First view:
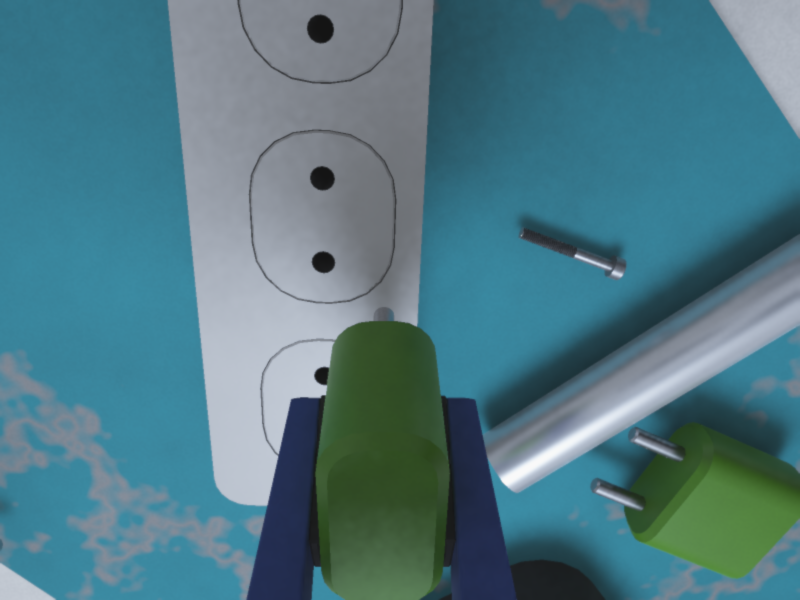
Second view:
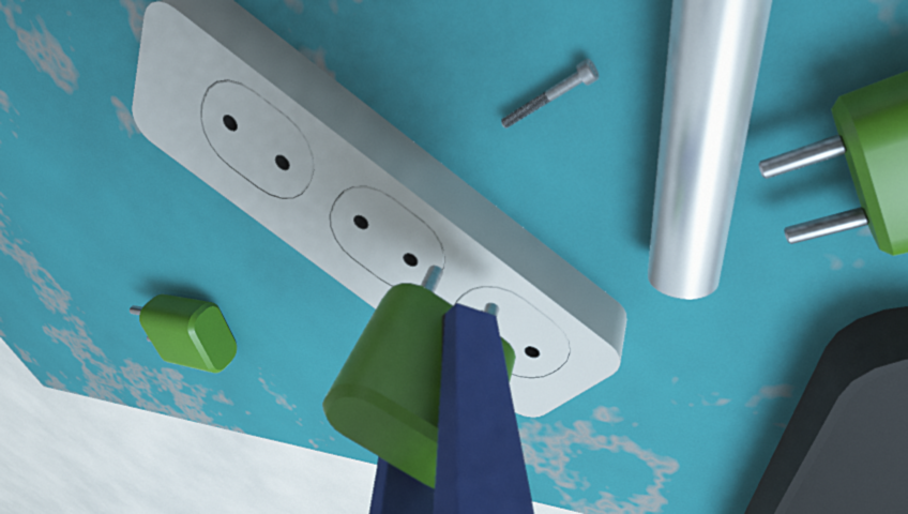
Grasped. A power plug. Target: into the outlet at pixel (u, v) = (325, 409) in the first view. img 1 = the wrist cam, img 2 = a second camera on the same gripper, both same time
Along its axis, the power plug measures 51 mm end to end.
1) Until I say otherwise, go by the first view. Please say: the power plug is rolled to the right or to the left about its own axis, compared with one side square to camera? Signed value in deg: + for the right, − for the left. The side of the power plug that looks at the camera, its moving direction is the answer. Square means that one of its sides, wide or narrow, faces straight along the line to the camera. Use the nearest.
0

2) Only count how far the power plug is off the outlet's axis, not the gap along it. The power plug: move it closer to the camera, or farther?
Farther

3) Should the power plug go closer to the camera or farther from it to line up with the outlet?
Farther

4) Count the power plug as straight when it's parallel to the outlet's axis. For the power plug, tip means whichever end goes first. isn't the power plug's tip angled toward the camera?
yes

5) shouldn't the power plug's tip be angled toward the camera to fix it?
no

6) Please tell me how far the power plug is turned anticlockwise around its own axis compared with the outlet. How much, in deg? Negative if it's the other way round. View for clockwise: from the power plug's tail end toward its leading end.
1

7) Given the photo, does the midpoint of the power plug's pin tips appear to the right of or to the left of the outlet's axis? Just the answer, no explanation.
right

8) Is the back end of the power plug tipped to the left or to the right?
right
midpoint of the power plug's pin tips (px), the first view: [383, 352]
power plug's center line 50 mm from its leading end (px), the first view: [382, 530]
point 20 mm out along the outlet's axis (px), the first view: [315, 460]
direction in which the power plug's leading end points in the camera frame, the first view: [-0.02, -0.48, 0.87]
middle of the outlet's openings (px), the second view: [508, 334]
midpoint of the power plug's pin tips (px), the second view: [464, 288]
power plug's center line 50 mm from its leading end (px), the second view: [402, 444]
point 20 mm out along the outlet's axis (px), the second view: [489, 381]
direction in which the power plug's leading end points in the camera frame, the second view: [0.27, -0.60, 0.75]
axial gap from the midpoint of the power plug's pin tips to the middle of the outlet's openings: 11 mm
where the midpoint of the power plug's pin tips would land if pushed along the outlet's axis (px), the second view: [476, 266]
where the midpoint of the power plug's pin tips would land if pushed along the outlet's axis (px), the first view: [384, 330]
